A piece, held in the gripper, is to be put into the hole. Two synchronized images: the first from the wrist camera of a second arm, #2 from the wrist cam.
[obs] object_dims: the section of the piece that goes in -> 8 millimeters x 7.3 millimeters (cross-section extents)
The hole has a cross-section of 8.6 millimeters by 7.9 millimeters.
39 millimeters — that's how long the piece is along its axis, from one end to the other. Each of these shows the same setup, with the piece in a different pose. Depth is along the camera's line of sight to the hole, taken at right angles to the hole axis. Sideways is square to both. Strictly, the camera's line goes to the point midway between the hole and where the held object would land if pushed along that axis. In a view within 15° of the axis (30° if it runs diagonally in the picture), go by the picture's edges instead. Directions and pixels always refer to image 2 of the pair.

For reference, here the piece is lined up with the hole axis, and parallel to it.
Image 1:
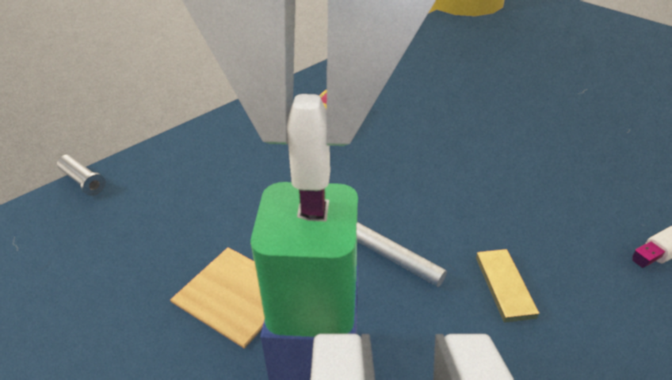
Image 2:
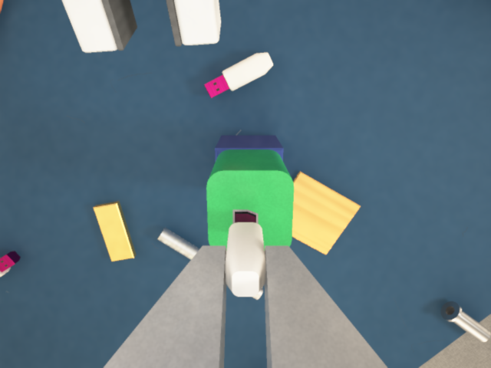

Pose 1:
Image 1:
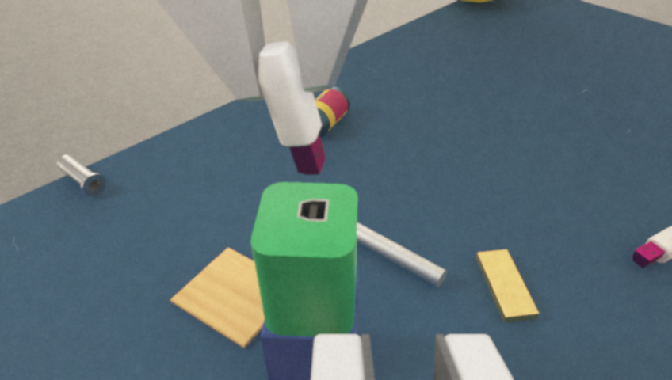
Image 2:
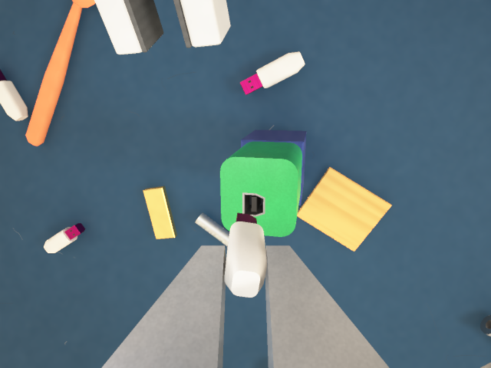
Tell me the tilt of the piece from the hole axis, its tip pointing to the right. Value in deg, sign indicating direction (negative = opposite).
-10.5
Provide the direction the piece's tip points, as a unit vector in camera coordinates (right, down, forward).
[0.00, -0.28, 0.96]

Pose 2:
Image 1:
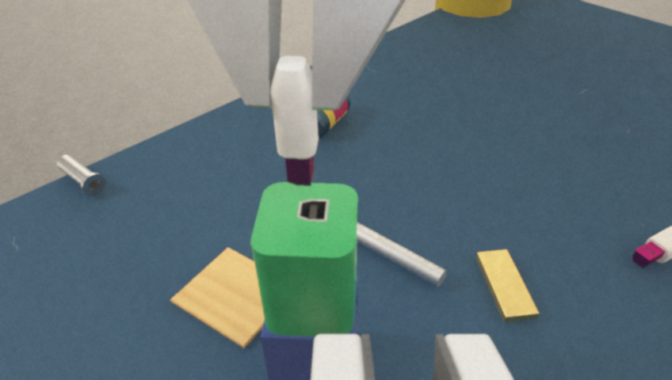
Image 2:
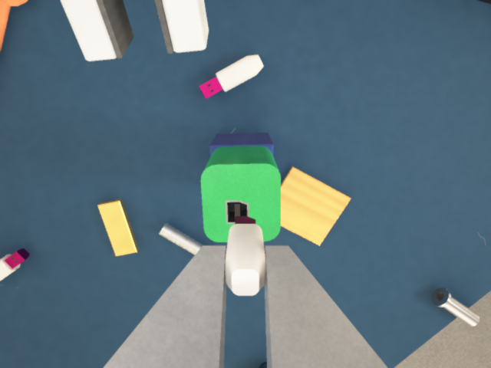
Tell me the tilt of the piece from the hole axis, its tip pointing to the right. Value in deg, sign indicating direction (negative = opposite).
0.2
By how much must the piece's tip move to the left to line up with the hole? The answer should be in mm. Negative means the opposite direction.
3
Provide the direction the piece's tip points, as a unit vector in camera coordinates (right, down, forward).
[0.00, -0.24, 0.97]

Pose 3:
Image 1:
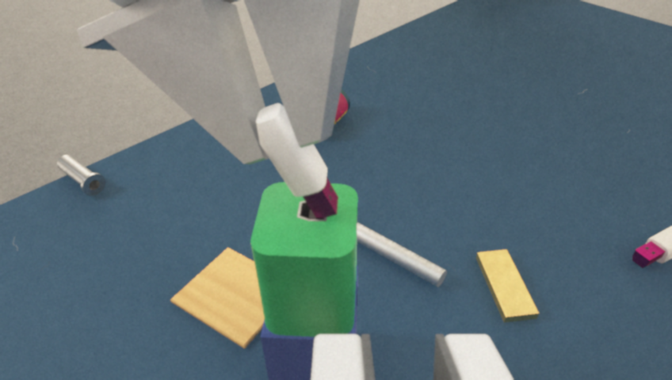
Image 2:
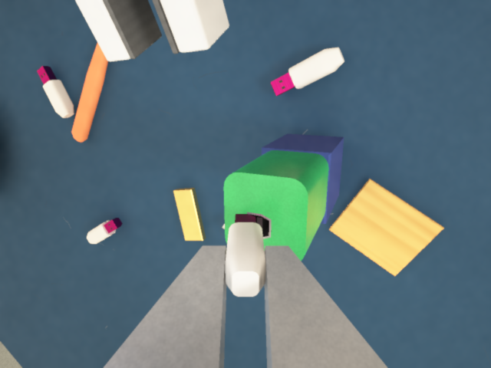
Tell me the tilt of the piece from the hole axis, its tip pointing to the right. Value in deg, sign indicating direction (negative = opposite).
-16.7
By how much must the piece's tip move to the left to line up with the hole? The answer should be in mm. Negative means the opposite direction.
-4
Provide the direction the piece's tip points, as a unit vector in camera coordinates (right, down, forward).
[0.00, -0.28, 0.96]

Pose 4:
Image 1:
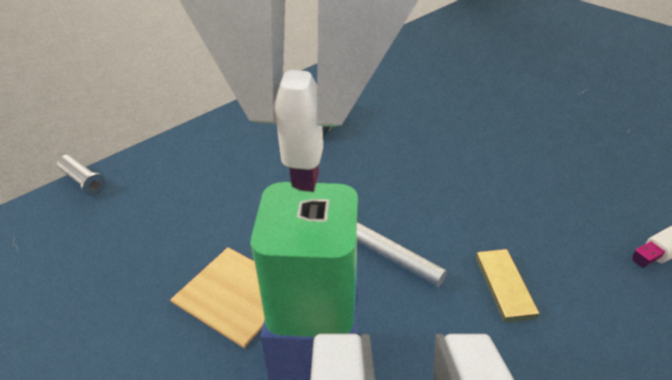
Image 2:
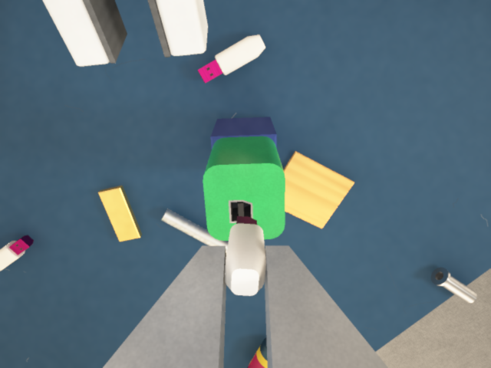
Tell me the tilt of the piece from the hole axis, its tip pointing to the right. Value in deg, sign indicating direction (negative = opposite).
1.0
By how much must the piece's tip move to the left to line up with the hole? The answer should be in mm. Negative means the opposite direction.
2
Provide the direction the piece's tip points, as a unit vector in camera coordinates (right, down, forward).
[0.01, -0.24, 0.97]
